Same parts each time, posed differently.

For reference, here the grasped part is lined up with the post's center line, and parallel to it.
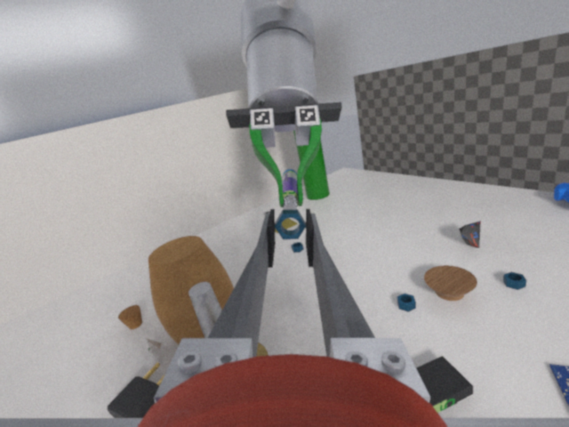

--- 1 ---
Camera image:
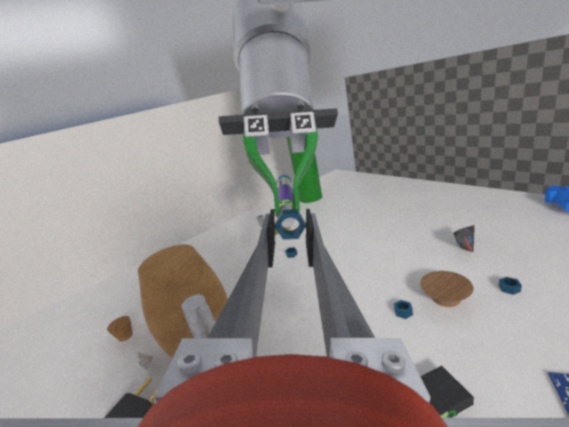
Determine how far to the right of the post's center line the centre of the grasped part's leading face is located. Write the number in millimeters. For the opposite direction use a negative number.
2.1
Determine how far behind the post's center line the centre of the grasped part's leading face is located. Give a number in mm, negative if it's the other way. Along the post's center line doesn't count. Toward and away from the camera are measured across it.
-4.7
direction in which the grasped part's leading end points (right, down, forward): [0.01, -0.32, 0.95]

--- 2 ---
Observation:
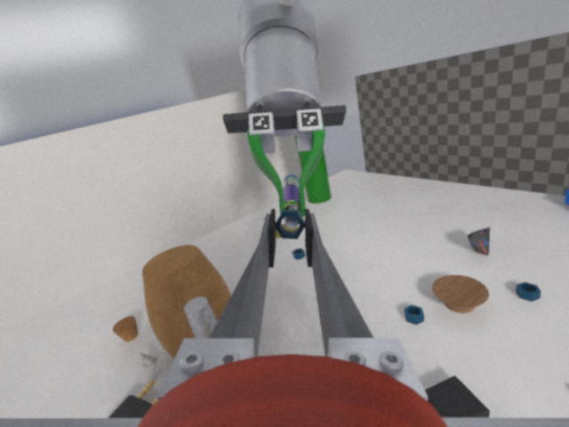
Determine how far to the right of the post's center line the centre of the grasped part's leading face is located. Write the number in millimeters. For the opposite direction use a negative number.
-0.7
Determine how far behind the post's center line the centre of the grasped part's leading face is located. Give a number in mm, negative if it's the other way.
-2.3
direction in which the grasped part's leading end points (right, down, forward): [0.08, -0.19, 0.98]

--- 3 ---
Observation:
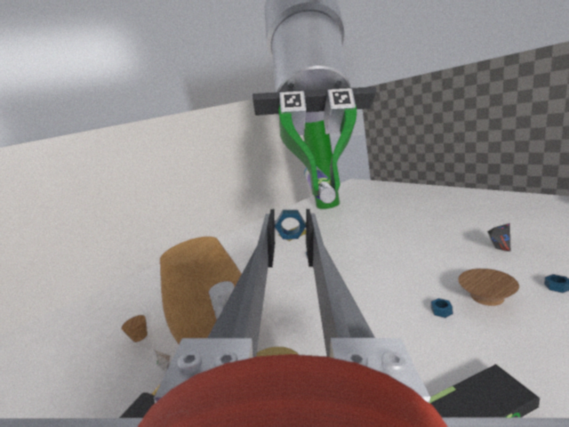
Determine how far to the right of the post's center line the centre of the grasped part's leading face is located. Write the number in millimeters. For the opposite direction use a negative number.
-23.2
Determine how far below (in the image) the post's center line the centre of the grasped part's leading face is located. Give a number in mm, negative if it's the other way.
15.1
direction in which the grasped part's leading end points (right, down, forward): [0.01, -0.32, 0.95]

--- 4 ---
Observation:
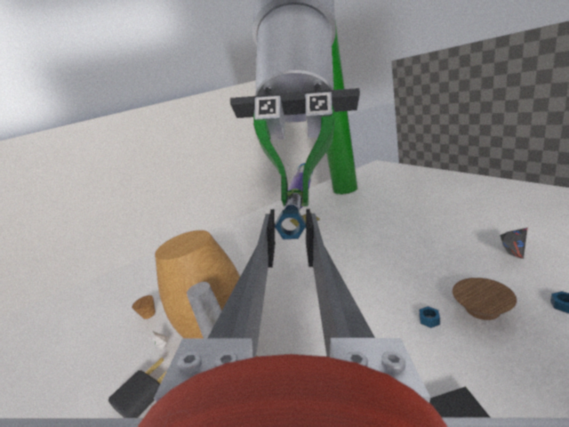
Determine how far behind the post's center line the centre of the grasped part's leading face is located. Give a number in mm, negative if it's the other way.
5.9
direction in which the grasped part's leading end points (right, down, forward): [0.01, -0.32, 0.95]

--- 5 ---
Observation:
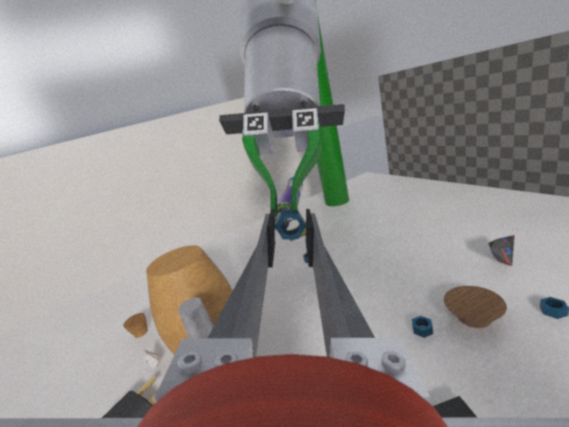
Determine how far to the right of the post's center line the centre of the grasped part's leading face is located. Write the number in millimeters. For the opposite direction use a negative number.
5.0
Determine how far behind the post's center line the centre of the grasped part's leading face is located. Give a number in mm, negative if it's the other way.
-4.1
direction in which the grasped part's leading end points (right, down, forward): [0.01, -0.32, 0.95]

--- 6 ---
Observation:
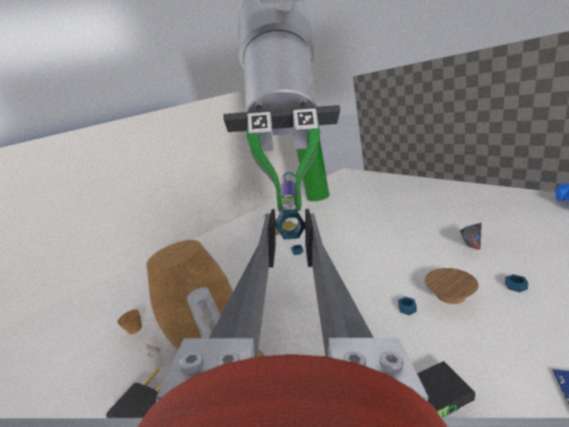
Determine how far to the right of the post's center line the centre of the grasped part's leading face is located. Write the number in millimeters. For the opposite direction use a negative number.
0.3
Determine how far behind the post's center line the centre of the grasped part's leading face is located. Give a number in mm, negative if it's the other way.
-2.5
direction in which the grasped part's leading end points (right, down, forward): [-0.17, -0.30, 0.94]

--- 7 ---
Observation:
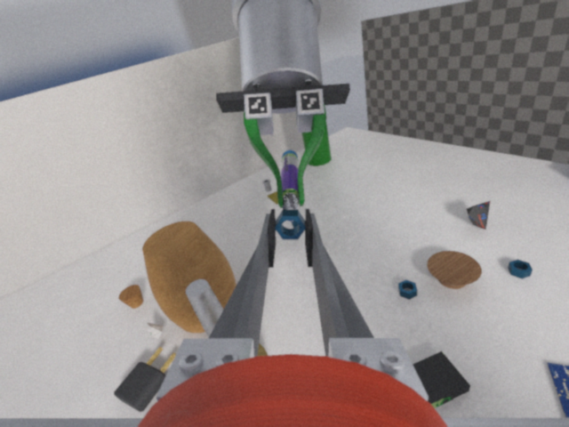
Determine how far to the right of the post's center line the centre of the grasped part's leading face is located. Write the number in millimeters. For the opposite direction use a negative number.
0.0
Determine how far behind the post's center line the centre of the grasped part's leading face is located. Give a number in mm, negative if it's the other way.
0.4
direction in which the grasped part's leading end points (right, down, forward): [0.01, -0.48, 0.88]
